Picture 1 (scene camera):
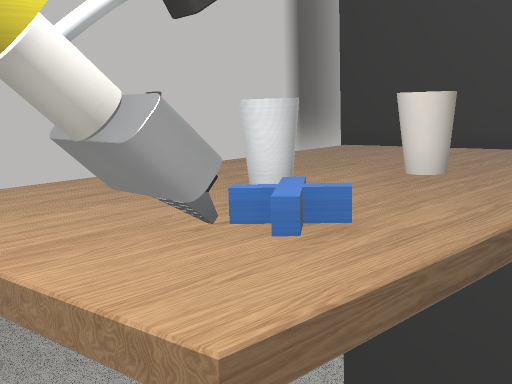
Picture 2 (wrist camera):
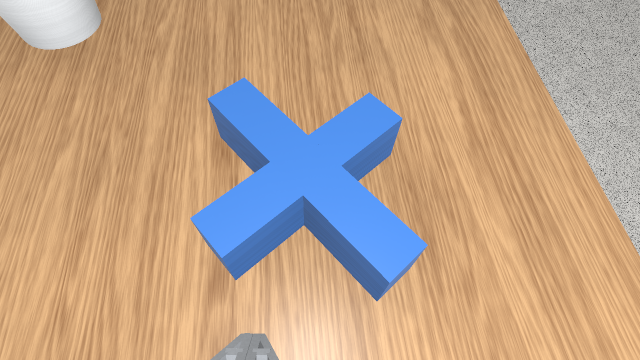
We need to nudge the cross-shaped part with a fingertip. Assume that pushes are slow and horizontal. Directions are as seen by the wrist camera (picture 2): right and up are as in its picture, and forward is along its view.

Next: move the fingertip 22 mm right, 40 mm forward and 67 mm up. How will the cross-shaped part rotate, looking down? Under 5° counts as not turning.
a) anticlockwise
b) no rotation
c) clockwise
b

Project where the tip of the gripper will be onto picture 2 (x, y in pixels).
(312, 171)

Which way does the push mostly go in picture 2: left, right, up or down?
up

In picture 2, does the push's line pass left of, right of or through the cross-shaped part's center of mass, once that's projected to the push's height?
Through it

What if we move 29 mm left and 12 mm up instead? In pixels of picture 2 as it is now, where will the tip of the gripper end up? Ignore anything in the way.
(179, 309)
